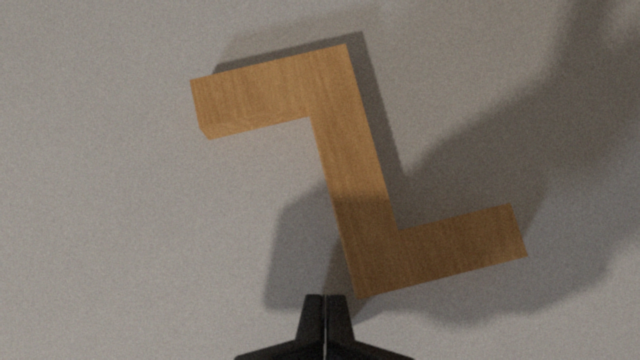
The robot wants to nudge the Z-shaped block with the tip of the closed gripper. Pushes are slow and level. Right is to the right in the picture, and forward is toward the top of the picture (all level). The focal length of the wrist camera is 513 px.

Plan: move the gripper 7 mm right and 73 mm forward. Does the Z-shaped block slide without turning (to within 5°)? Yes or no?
Yes

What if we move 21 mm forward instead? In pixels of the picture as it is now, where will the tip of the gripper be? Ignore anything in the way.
[325, 254]
